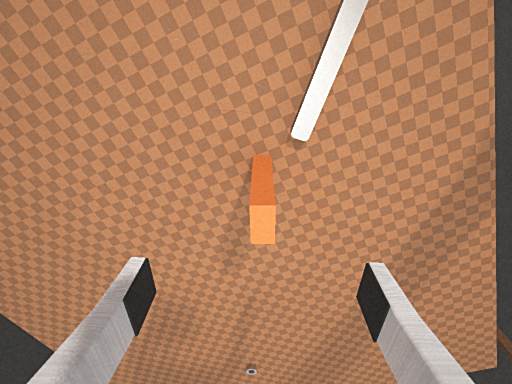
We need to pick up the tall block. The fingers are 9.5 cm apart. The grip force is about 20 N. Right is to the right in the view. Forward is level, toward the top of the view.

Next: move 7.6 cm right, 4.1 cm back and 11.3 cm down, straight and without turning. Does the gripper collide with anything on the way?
Yes

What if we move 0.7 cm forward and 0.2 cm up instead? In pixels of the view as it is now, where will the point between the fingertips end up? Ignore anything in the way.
(256, 269)

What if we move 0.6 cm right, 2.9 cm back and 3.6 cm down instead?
(266, 267)

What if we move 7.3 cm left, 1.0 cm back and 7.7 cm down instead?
(159, 205)
